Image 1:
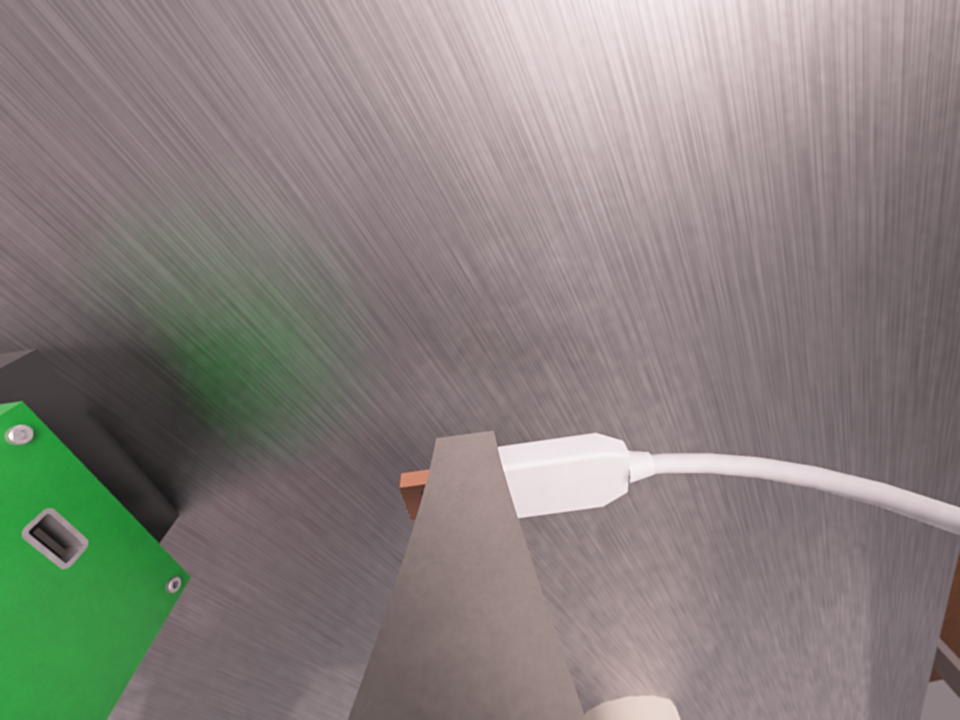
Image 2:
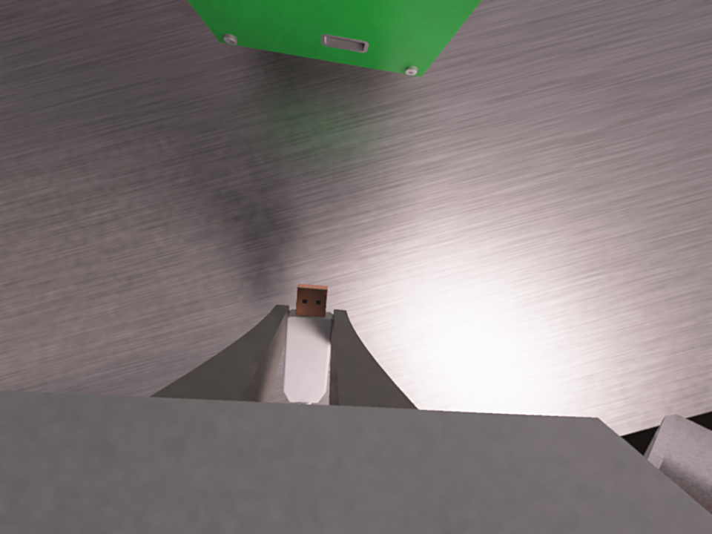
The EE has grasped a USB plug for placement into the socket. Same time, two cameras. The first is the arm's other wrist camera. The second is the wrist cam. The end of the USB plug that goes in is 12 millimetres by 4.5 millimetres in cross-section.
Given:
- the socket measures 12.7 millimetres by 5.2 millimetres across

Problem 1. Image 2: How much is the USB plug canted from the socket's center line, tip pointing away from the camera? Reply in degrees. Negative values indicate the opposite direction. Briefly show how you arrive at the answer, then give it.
If it were straight, the USB plug would be seen about 109° from end-on
It's seen about 110° from end-on
Its back end leans 110 - 109 = 1° further from the camera, so its tip points nearer to the camera
Answer: -1
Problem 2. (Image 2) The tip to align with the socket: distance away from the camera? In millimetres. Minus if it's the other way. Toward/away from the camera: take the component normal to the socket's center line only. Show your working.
Image 2: tip at [312, 286], socket at [344, 43]
Image 1: tip at [405, 497], socket at [57, 538]
Let g be the gap along the axis, d the offset away from image 2's camera, and s the offset to the right in image 2
s ≈ -3.5 mm
In image 2 it looks 77.6 mm out along the axis: 0.92 g + 0.39 d + 0.01 s = 77.6
In image 1 it looks 0.9 mm across the axis (down is positive): -0.74 d - 0.67 s = 0.9
Solving: g = 83.6 mm, d = 2.0 mm
Answer: -2.0
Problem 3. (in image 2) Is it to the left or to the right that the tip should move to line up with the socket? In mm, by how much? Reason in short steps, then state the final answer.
Tip at [312, 286], socket at [344, 43]
Gap along the axis ≈ 83.5 mm
Pushed straight in, it lands at [333, 44]
Its miss has a component of 11.0 px to the left
Scale that way ≈ 3.13 px/mm
Offset = 11.0 / 3.13 = 3.5 mm
Answer: 3.5 mm right
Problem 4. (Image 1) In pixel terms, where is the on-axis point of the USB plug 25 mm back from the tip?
[508, 483]
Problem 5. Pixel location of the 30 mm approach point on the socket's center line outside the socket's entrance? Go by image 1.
[178, 523]
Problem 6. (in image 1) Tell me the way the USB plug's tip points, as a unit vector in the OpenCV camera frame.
[-0.99, 0.15, 0.03]
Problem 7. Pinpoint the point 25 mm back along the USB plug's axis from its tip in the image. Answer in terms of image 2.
[308, 342]
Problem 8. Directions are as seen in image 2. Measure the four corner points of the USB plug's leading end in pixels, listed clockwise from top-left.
[298, 283], [328, 285], [327, 289], [297, 287]
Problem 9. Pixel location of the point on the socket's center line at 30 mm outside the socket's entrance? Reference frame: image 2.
[335, 143]
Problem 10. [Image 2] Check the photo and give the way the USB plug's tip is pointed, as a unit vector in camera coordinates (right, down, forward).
[0.11, -0.96, -0.26]
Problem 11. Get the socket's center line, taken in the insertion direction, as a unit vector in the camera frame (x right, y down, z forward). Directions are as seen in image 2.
[0.12, -0.96, -0.25]
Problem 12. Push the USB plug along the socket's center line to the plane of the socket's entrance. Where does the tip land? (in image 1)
[74, 540]
